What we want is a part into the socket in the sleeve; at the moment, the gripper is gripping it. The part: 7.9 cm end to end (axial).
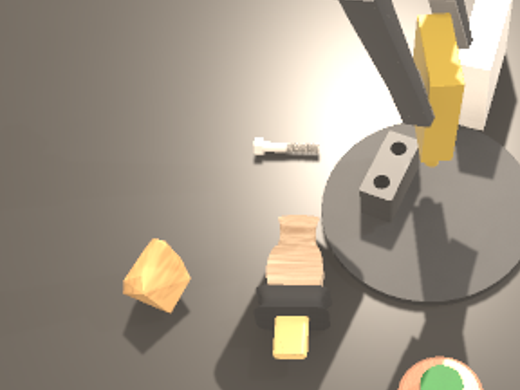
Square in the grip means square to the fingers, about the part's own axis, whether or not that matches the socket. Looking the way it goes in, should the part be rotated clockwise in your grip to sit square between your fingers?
Yes

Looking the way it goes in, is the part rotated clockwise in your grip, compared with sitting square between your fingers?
No

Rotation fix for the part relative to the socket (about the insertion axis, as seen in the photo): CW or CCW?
CW

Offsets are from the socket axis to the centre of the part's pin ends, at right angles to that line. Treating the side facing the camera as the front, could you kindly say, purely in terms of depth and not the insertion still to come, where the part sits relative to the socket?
Behind it

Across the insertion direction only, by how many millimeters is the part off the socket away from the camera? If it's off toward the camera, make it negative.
+6.1 mm

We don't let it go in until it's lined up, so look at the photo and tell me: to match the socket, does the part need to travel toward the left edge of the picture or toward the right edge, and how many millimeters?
Toward the left edge, 20.9 mm

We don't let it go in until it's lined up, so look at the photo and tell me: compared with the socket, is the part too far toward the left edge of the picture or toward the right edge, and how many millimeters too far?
Toward the right edge, 20.9 mm

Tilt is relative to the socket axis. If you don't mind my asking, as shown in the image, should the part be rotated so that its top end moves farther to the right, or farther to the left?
Its top end should move 3° farther to the left.

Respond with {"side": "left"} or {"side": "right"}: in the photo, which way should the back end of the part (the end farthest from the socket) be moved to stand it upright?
{"side": "left"}

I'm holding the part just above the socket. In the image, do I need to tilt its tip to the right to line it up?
Yes
